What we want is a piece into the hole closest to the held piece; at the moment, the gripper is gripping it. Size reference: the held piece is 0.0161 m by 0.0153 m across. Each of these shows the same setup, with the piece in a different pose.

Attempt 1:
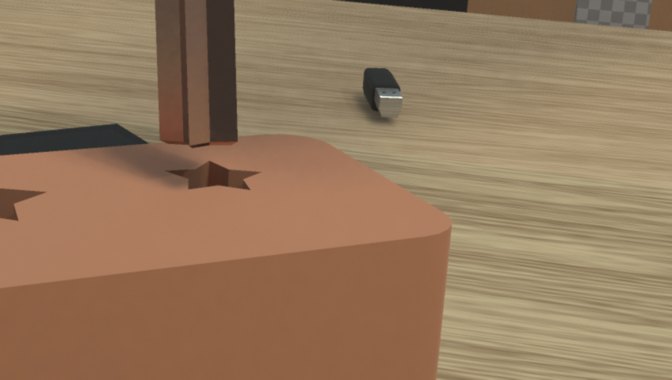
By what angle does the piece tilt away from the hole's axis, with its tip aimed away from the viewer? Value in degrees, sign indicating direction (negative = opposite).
-8
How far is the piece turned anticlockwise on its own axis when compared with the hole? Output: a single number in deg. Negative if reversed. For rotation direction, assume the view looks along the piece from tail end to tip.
+13
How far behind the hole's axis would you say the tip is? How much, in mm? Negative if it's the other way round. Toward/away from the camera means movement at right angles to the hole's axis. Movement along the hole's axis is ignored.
-4.0
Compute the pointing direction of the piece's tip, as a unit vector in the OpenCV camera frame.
[0.01, 0.98, 0.18]

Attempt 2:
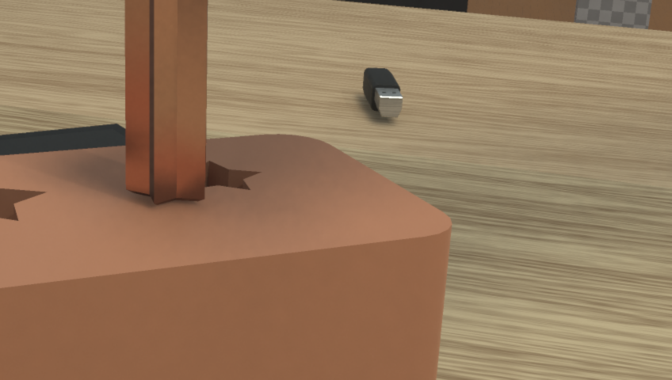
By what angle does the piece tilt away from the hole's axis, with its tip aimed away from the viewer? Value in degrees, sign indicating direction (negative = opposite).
+1
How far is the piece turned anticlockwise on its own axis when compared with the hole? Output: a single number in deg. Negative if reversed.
+11
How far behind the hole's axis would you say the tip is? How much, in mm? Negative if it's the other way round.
-14.2
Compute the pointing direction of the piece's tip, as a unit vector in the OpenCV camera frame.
[-0.04, 0.94, 0.33]

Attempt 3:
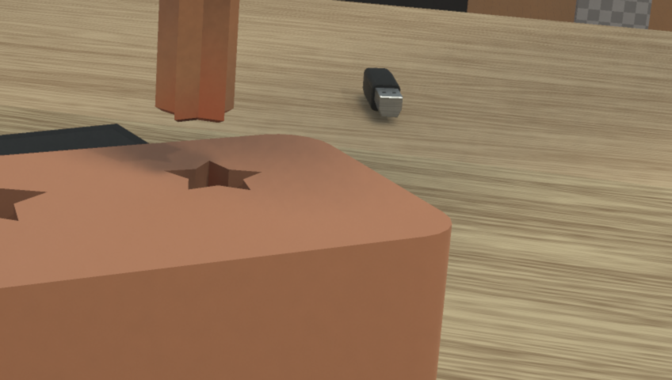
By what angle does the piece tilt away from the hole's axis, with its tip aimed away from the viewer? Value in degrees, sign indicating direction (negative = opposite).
0
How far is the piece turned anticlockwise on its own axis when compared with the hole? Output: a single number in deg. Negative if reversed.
0
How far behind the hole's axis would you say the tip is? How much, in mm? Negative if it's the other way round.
+4.1
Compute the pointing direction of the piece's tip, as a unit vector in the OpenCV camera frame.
[-0.07, 0.95, 0.31]

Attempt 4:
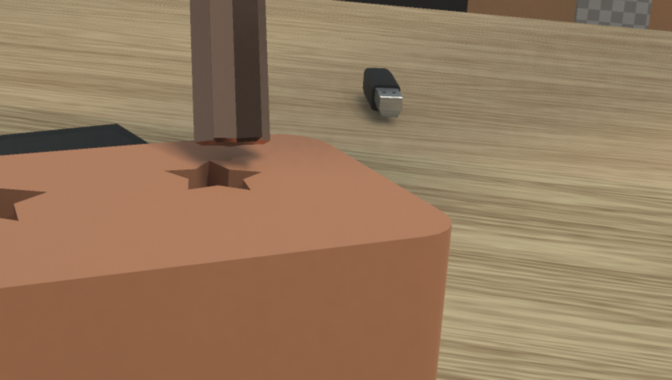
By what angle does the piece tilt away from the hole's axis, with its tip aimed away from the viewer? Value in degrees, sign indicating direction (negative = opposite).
-22
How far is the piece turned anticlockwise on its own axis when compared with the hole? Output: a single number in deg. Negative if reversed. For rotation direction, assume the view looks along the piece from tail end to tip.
0
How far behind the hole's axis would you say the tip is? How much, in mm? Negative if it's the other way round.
+10.1
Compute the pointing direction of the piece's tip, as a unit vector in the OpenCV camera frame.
[0.04, 1.00, -0.06]
